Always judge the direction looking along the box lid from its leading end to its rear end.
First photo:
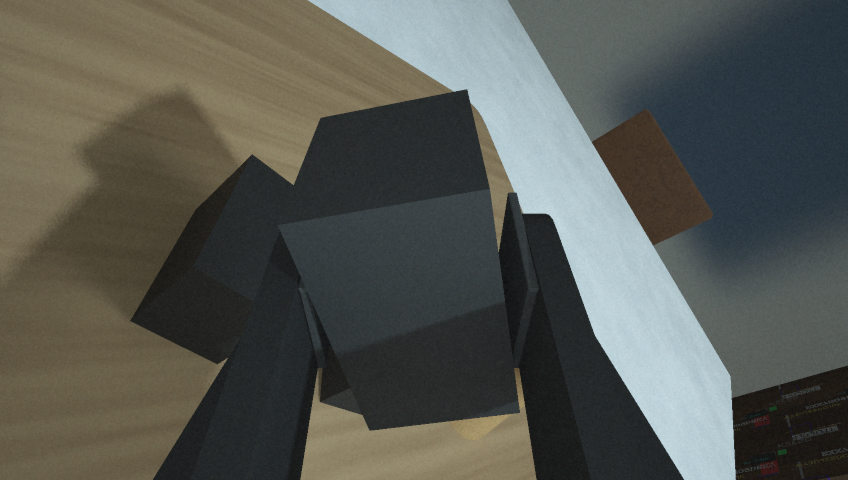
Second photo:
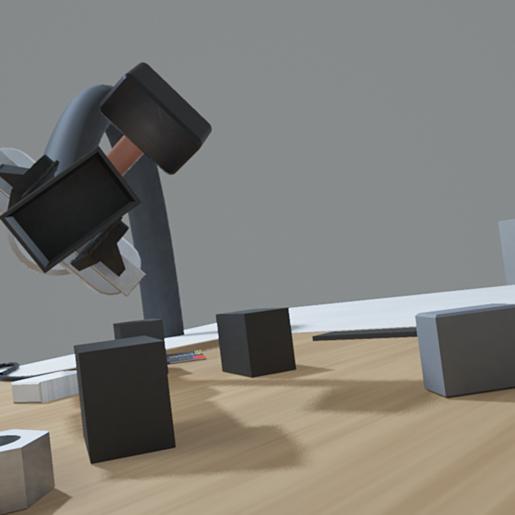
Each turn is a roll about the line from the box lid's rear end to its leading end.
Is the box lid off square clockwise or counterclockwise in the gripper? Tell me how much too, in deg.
Clockwise, 11°

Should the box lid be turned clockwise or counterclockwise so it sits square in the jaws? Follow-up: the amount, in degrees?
Counterclockwise, 11°
